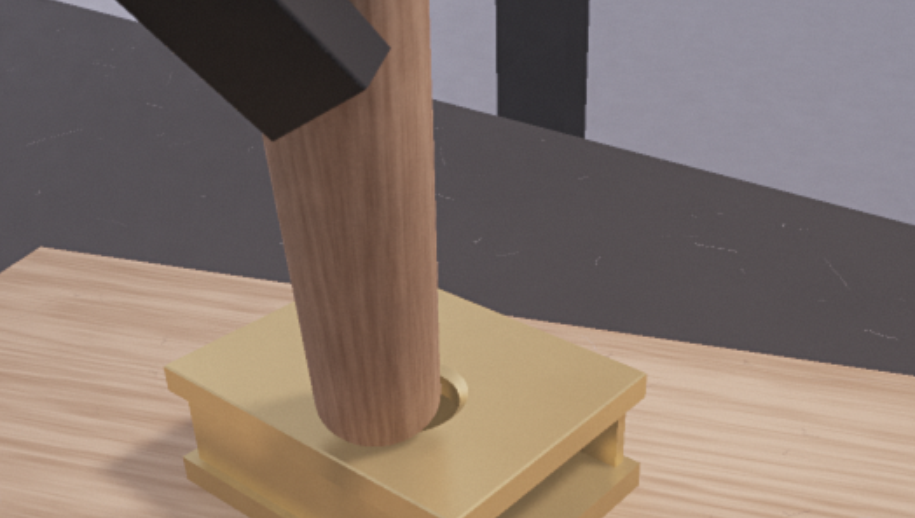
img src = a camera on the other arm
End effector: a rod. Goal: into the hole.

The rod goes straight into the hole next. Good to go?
No. Swing the rod's upper end 21° further from the camera, pivoting on its tip. Move the rod 4.2 mm to the right and 8.5 mm further from the camera. Then push it straight in.

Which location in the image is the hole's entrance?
[399, 394]

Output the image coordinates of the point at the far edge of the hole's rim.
[396, 362]

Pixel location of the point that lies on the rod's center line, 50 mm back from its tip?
[358, 215]

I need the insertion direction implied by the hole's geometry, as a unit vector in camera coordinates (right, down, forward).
[-0.02, 0.84, 0.54]

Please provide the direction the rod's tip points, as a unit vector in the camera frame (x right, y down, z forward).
[-0.07, 0.59, 0.81]

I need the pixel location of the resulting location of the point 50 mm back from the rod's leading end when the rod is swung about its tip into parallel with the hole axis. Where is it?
[356, 152]

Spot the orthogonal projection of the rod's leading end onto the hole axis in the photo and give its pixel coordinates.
[397, 369]

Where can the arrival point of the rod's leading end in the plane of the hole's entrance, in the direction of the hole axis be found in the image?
[380, 419]
